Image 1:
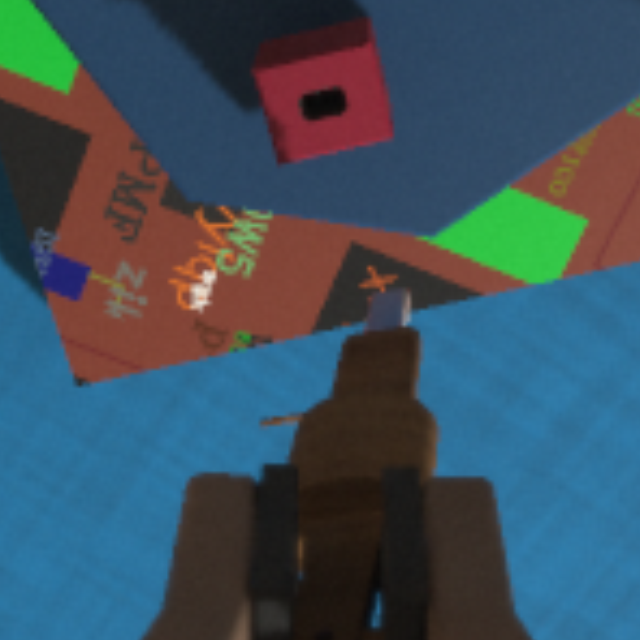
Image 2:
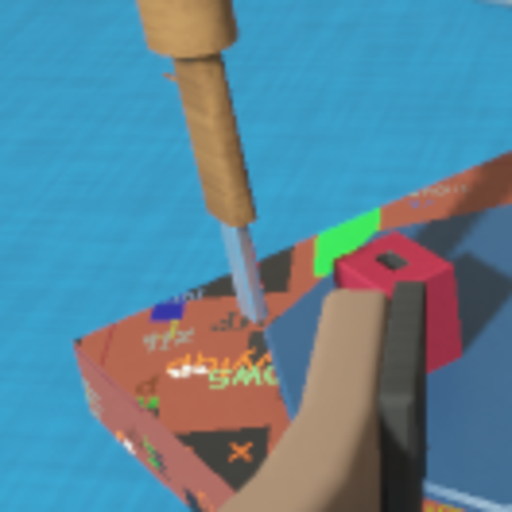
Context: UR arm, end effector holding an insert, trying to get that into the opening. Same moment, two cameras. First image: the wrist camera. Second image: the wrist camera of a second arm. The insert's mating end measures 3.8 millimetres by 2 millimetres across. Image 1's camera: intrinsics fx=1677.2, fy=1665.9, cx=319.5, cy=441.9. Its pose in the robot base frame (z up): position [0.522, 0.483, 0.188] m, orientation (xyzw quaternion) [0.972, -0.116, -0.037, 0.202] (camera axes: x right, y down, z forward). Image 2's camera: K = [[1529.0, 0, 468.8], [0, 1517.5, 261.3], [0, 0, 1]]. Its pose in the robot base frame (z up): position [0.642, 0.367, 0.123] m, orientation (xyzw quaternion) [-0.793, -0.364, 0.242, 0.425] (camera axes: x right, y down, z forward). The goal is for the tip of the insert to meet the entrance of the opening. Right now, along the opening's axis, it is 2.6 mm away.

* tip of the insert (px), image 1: (390, 299)
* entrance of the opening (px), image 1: (323, 104)
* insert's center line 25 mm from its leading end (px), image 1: (372, 399)
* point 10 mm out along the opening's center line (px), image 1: (320, 127)
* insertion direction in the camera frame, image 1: [0.03, -0.40, 0.92]
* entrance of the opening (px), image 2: (391, 260)
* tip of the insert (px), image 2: (254, 314)
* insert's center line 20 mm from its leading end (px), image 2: (218, 152)
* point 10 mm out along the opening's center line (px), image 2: (382, 187)
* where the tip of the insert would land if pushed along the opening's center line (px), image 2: (258, 333)
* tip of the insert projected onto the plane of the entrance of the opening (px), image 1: (390, 291)
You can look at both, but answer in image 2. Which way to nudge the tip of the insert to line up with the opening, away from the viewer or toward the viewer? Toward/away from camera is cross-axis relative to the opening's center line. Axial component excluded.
away
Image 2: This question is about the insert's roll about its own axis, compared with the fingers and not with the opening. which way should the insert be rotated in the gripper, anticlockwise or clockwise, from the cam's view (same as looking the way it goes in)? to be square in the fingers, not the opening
clockwise
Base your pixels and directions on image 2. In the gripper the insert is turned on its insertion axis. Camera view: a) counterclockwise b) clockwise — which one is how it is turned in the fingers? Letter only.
a
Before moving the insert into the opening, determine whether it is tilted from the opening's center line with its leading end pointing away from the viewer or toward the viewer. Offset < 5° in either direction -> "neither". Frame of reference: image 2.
neither
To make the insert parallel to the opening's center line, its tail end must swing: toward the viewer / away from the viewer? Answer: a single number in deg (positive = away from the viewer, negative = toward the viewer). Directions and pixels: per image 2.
-4
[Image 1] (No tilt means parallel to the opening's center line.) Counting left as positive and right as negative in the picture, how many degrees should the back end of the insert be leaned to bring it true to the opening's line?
-4°
